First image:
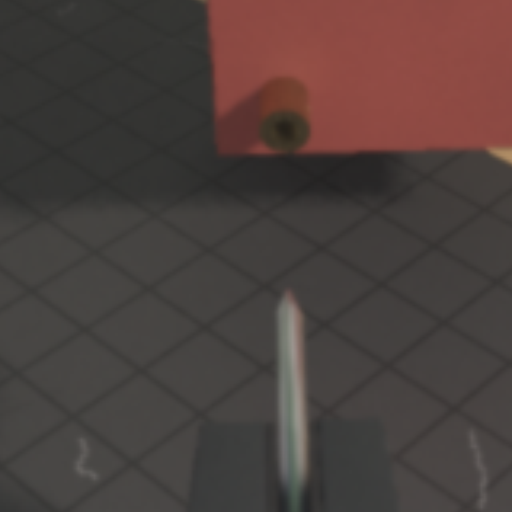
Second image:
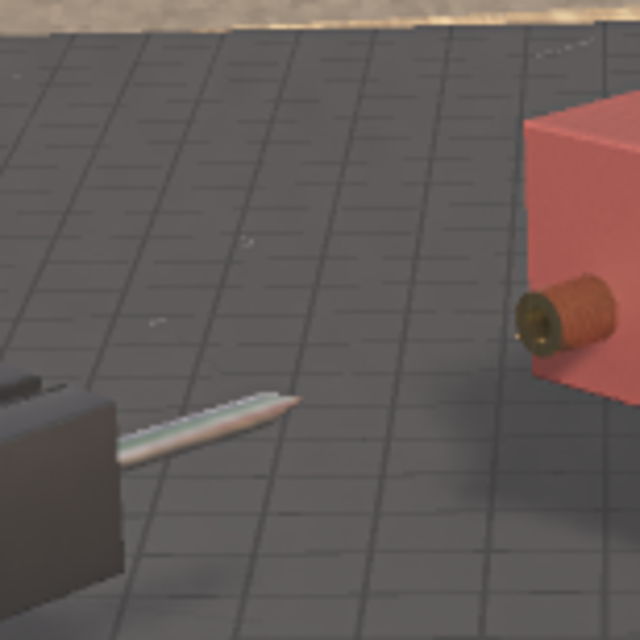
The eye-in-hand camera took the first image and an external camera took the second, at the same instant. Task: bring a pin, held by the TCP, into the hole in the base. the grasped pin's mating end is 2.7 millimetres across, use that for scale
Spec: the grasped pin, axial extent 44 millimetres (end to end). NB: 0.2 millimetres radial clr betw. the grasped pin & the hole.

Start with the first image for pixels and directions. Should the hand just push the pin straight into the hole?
Yes. It's lined up and straight, so guide it straight in.
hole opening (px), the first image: (284, 131)
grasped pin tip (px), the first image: (287, 290)
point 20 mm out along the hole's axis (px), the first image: (288, 244)
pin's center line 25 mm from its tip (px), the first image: (293, 478)
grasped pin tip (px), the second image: (300, 398)
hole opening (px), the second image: (538, 324)
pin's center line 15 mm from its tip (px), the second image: (159, 443)
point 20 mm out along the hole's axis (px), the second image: (367, 378)
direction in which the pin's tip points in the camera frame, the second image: [0.75, -0.17, 0.64]
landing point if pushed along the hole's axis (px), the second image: (537, 324)
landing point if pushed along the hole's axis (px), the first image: (283, 131)
